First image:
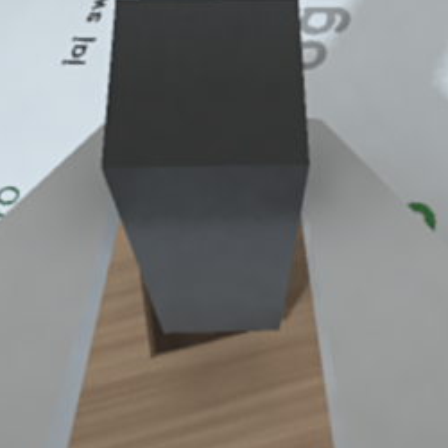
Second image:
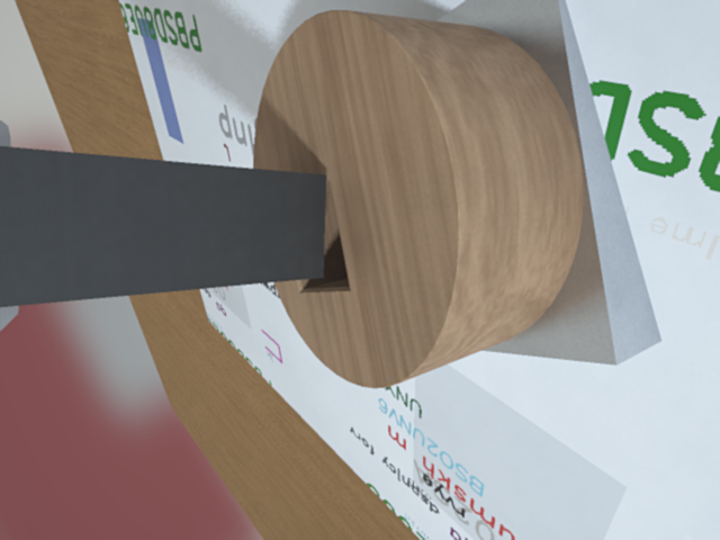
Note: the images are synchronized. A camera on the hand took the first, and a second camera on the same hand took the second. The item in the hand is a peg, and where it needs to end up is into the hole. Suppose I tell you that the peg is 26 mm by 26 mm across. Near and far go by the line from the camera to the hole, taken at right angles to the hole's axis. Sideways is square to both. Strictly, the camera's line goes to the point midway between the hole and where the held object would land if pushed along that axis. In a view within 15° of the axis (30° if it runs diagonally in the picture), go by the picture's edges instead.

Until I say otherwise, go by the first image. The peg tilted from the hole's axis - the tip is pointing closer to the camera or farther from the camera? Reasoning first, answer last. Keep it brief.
Tip at (221, 274)
50 mm back along its center line: (215, 194)
If it were straight, that would be at (177, 161)
The difference has a component of 42.8 px closer to the camera
At about 4.66 px/mm, that's 42.8 / 4.66 = 9.2 mm
Its rear end leans asin(9.2 / 50) = 11° that way, so its tip points farther from the camera
=> farther
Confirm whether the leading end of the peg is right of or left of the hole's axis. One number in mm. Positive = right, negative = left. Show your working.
Tip at (221, 274), hole at (203, 280)
Gap along the axis ≈ 5.7 mm
Pushed straight in, it lands at (225, 283)
Its miss has a component of 18.8 px right
Scale that way ≈ 4.22 px/mm
Offset = 18.8 / 4.22 = 4.5 mm
=> 4.5
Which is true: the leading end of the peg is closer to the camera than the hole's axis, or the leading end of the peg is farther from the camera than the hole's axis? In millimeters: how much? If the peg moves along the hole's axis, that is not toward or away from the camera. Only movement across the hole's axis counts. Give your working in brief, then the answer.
The first image: tip at (221, 274), hole at (203, 280)
The second image: tip at (294, 223), hole at (312, 239)
Let g be the gap along the axis, d the offset away from the first image's camera, and s the offset to the right in the first image
s ≈ 4.5 mm
In the first image it looks -0.6 mm out along the axis: 0.44 g + 0.9 d - 0.02 s = -0.6
In the second image it looks 3.9 mm out along the axis: 0.88 g + 0.46 d + 0.1 s = 3.9
Solving: g = 5.7 mm, d = -3.3 mm
=> closer, 3.3 mm
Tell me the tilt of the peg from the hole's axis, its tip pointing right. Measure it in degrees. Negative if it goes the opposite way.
-5
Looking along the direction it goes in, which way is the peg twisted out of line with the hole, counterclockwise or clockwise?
It's twisted 12° clockwise out of line.
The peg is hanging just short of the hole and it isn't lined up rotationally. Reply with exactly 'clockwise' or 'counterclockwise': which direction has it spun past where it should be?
clockwise
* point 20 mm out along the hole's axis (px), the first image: (187, 243)
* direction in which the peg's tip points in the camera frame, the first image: [-0.01, 0.52, 0.85]
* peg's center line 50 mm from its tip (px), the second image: (93, 223)
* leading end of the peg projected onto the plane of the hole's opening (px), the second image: (313, 221)
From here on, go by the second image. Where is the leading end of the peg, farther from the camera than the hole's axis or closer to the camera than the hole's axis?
closer
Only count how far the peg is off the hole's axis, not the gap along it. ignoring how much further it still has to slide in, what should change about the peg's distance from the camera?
make it farther
